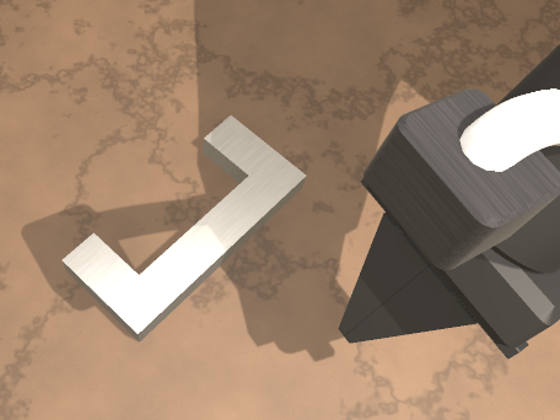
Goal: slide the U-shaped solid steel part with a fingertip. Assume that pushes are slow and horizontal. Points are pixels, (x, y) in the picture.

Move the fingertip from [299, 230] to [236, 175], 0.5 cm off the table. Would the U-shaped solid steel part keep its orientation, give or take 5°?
No
